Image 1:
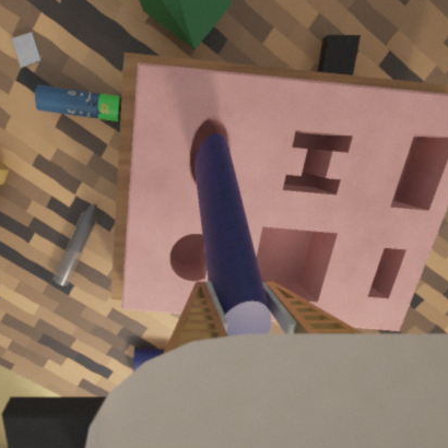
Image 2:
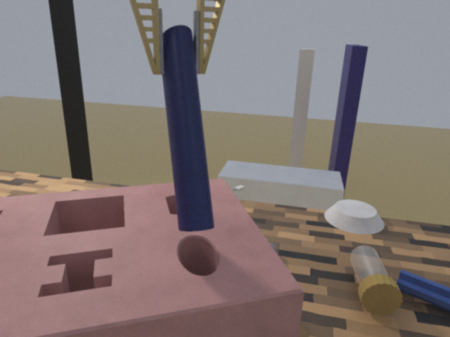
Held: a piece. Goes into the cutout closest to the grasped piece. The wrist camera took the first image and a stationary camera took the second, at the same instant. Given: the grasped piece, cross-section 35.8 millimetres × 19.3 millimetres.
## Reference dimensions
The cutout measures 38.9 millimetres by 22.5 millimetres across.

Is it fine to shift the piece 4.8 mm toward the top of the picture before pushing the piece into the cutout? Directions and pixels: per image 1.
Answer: No. Tilt the piece's back end 26.1° toward the top of the picture, pivoting on its tip. Turn it 5.0° clockwise, as seen from its back end. Then make that move, and guide it straight in.
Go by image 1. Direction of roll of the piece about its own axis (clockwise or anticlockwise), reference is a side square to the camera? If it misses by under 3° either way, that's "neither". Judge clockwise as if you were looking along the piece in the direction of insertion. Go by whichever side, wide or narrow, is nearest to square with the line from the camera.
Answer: Clockwise
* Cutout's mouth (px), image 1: (209, 153)
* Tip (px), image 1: (212, 164)
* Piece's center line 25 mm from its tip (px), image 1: (216, 190)
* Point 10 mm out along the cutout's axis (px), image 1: (212, 154)
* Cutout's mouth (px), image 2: (198, 253)
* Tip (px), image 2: (196, 228)
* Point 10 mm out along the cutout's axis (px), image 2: (198, 238)
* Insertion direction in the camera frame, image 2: [-0.03, 0.94, 0.35]
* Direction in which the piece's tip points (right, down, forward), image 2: [0.12, 0.99, -0.08]
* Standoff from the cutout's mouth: 14.1 mm
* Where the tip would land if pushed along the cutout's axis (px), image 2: (196, 249)
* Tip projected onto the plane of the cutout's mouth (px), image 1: (208, 162)
